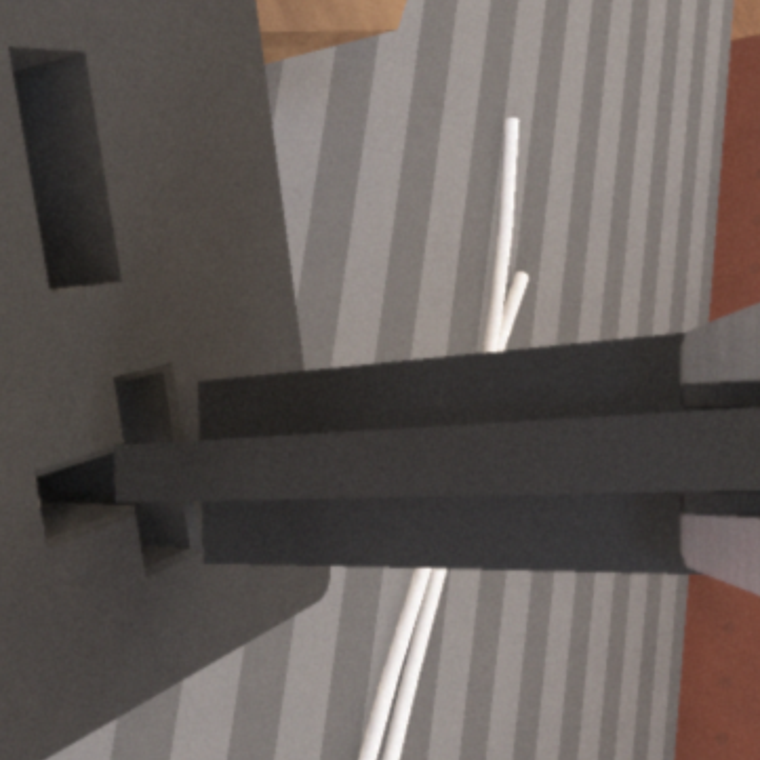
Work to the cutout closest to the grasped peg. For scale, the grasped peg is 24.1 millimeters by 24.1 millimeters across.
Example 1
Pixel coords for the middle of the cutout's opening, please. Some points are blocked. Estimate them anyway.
(118, 483)
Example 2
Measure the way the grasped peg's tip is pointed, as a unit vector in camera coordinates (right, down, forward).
[-0.81, 0.04, 0.59]
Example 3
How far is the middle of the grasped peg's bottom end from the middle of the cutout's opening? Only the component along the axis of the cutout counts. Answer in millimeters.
6 mm
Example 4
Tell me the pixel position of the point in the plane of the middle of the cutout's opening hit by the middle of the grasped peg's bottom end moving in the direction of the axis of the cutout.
(149, 472)
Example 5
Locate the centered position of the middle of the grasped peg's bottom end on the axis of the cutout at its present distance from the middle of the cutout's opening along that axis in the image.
(152, 483)
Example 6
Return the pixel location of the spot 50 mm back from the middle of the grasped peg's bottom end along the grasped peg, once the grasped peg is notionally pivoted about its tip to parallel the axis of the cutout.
(541, 478)
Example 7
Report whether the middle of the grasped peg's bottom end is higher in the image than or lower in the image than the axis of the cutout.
Higher
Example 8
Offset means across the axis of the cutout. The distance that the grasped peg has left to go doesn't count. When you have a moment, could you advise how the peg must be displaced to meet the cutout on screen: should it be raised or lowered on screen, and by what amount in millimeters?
Lowered, 2 mm
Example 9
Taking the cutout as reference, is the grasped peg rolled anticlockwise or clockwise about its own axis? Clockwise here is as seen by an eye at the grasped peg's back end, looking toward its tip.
Clockwise
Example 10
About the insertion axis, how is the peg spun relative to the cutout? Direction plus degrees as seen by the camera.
CW 13°
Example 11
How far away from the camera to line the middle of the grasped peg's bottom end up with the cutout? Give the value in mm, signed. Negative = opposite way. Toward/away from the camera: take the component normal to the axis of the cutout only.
-6
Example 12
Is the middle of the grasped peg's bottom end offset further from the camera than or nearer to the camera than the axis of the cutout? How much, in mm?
Further, 6 mm
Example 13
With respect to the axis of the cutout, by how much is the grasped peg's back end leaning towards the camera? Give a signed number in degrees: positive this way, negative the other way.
1
